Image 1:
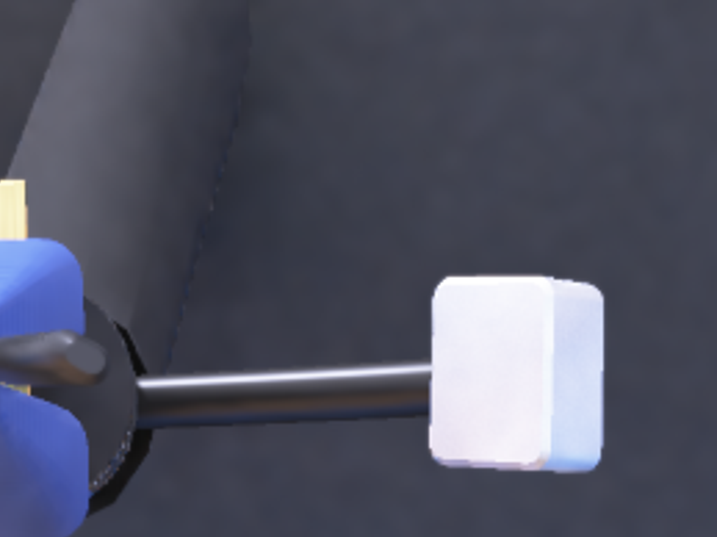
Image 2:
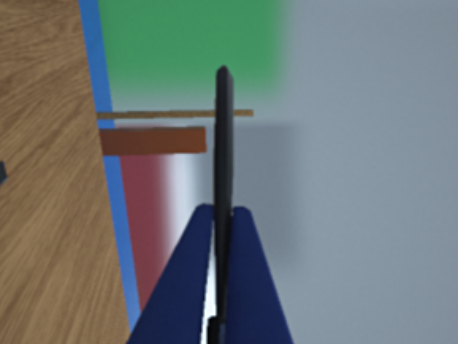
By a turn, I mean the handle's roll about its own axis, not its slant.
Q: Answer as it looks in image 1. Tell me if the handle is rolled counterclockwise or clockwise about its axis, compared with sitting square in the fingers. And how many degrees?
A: 29° clockwise

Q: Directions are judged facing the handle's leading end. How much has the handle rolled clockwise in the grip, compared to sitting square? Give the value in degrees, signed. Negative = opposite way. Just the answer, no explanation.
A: +29
